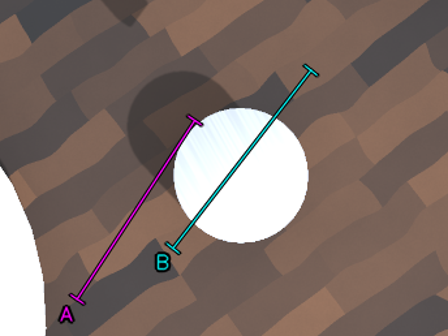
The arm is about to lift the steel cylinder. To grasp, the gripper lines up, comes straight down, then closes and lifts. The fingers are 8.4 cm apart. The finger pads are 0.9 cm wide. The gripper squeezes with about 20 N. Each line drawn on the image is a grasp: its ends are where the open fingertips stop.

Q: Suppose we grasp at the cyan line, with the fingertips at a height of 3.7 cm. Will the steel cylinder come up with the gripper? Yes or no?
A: Yes
